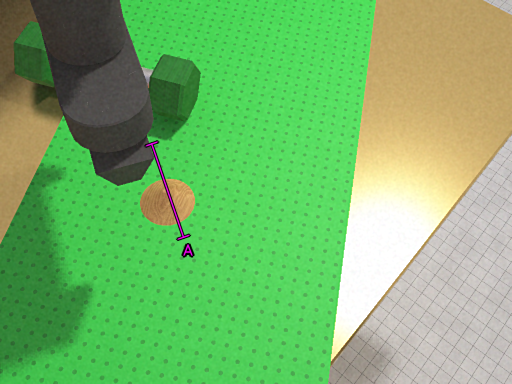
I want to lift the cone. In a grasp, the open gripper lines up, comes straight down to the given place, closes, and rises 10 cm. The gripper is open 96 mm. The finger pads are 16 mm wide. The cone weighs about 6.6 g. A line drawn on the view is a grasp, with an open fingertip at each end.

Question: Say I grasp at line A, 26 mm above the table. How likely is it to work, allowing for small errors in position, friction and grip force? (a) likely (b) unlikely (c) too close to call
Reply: b
